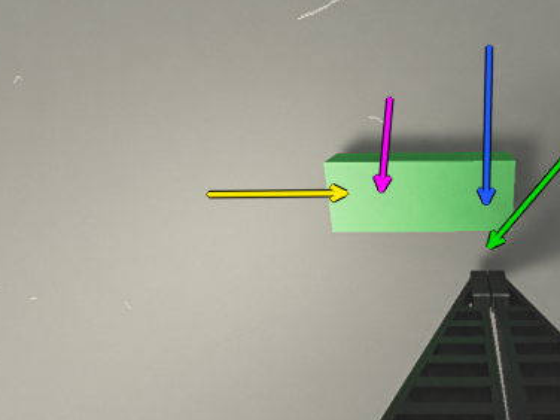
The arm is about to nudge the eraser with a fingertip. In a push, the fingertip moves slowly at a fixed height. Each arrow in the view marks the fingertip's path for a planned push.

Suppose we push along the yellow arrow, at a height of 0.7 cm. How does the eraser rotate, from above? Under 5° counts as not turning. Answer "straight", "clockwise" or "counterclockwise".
straight
